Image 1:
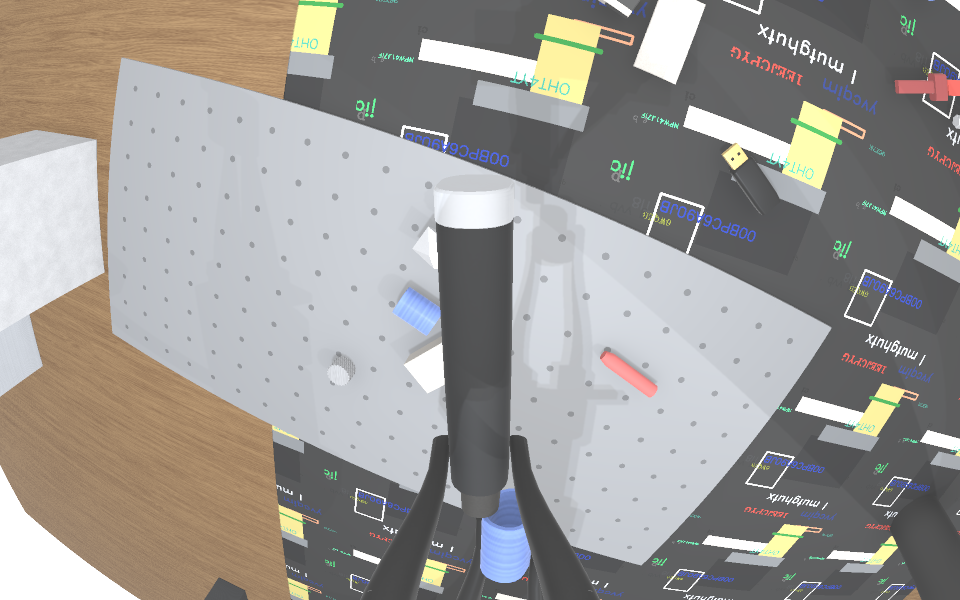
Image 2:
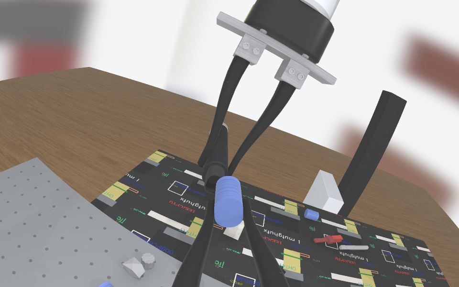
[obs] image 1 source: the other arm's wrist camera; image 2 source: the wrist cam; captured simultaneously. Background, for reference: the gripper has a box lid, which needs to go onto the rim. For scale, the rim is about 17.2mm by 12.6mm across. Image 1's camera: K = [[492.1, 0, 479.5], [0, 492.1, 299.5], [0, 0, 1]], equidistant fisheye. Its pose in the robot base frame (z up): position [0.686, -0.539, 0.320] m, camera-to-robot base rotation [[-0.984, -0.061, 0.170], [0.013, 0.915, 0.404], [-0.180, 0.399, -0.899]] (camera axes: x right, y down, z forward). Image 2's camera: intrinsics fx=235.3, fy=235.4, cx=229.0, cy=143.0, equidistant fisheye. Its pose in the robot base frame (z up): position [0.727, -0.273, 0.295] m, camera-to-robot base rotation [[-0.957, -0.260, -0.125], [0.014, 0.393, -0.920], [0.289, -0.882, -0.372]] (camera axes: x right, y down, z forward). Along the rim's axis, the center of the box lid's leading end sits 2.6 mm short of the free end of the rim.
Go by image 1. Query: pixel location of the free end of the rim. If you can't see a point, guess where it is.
[481, 499]
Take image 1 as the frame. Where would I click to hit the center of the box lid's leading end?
[510, 508]
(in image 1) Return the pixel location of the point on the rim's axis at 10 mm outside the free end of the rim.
[481, 517]
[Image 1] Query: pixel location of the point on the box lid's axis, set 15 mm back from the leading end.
[508, 537]
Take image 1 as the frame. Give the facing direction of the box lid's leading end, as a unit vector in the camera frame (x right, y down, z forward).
[0.02, -0.94, -0.34]
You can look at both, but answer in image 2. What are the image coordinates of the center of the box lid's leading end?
[228, 189]
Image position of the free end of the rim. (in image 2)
[214, 184]
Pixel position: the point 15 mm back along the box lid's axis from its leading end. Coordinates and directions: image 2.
[228, 201]
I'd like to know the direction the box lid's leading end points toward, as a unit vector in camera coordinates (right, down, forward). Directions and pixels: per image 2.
[-0.01, -0.32, 0.95]
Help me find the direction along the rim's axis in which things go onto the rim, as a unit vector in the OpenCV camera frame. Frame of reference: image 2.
[-0.01, -0.40, 0.91]
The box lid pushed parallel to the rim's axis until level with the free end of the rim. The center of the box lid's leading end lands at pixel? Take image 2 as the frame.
[228, 187]
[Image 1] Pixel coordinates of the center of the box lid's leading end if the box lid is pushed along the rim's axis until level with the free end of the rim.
[511, 503]
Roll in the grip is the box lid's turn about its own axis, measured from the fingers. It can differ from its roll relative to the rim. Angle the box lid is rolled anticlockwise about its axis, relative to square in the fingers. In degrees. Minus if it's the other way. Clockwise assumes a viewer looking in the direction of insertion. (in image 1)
0
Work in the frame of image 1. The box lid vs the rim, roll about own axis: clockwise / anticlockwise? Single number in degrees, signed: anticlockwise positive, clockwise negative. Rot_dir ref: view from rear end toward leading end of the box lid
22
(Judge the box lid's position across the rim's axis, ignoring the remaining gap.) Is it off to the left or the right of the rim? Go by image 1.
right
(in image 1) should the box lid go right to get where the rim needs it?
no
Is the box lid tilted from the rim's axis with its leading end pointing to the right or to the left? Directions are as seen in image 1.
Right
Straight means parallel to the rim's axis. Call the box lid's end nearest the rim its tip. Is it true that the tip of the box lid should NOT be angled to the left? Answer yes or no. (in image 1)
no
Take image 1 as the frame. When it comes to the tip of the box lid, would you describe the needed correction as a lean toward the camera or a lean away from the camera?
Toward
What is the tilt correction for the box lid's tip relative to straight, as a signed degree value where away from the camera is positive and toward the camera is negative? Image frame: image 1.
-5°
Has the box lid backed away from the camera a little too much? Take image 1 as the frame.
No
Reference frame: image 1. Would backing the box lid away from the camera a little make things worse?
No
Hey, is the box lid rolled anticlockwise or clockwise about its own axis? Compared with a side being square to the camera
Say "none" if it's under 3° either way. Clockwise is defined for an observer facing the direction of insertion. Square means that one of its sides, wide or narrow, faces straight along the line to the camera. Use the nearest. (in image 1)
Anticlockwise
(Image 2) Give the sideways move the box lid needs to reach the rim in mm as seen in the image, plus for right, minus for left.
-10.2 mm
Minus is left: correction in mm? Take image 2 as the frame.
-10.2 mm
